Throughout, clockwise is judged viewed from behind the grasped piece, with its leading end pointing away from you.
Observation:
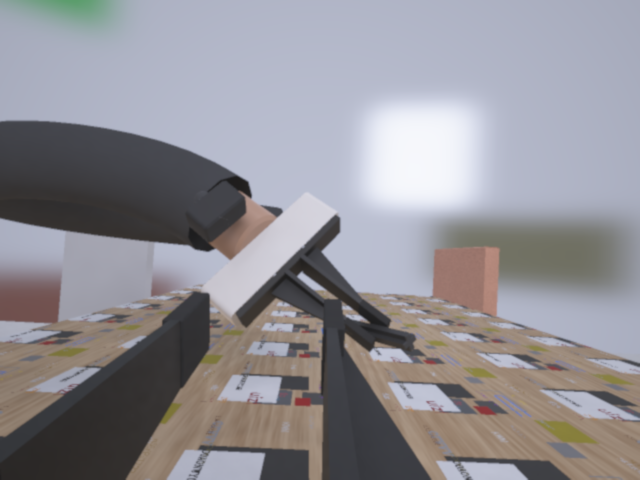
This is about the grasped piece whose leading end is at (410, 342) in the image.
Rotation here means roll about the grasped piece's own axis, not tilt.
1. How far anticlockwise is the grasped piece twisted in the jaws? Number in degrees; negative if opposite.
+14.9
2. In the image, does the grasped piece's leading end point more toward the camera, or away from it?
toward
